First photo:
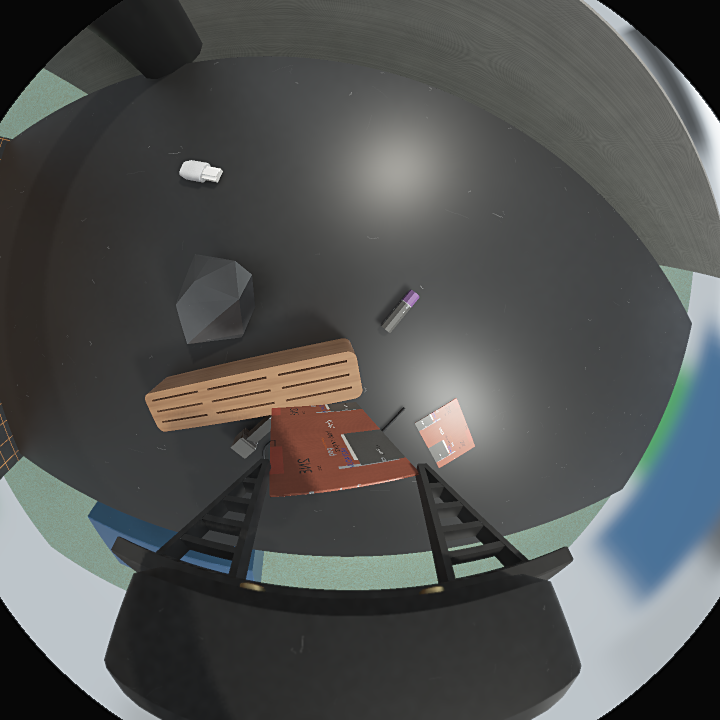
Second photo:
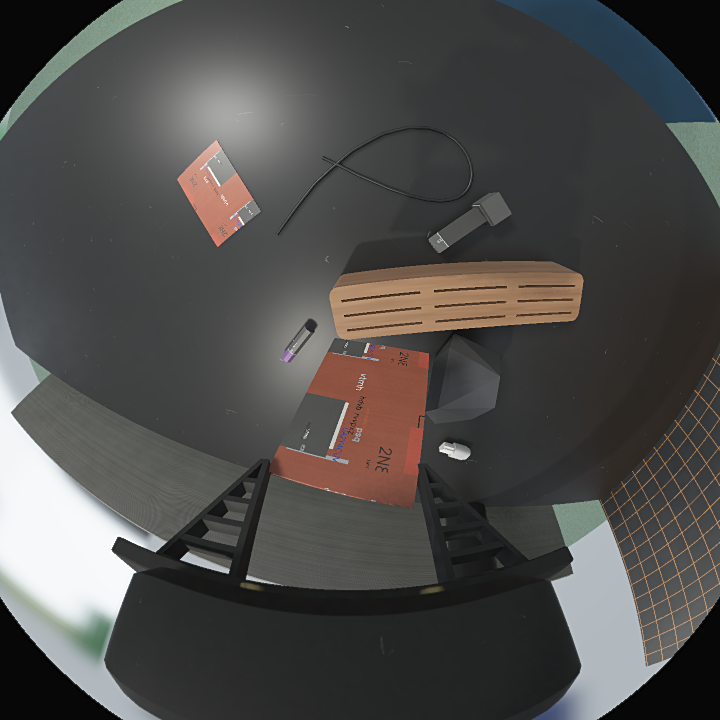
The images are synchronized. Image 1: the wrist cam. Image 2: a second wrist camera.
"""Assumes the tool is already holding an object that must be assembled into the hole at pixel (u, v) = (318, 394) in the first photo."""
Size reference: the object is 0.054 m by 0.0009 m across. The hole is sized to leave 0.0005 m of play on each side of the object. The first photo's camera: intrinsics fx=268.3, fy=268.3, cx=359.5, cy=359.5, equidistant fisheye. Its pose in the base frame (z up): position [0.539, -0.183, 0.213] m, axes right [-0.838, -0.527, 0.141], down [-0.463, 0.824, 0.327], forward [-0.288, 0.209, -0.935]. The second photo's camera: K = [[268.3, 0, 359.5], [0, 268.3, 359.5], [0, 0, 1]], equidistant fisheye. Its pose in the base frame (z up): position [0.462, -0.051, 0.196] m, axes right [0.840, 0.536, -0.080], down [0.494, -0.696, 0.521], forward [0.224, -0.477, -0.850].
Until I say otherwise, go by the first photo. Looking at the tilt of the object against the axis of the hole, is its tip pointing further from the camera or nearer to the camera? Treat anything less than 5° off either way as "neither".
further
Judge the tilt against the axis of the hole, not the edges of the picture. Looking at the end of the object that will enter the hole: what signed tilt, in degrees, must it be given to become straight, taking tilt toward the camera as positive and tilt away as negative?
9°
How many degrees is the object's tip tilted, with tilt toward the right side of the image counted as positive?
-8°
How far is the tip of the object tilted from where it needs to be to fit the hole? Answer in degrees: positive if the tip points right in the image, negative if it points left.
-8°
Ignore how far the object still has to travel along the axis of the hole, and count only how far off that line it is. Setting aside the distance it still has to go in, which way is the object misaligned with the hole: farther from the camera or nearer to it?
Nearer
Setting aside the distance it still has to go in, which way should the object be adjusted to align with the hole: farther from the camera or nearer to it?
Farther
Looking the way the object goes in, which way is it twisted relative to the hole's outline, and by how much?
Clockwise, 12°
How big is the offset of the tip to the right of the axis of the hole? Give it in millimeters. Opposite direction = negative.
-3
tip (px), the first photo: (314, 405)
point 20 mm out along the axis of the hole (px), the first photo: (318, 406)
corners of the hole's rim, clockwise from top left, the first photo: (285, 399), (351, 386), (351, 388), (286, 401)
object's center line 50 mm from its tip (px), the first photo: (329, 441)
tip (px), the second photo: (381, 345)
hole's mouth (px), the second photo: (380, 296)
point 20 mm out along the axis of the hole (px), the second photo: (380, 306)
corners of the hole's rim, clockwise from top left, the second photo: (341, 299), (419, 291), (419, 293), (342, 302)
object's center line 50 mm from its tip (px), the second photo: (360, 415)
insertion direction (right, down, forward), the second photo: [0.08, -0.52, 0.85]
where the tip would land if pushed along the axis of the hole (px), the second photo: (381, 315)
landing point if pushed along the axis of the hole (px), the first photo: (315, 378)
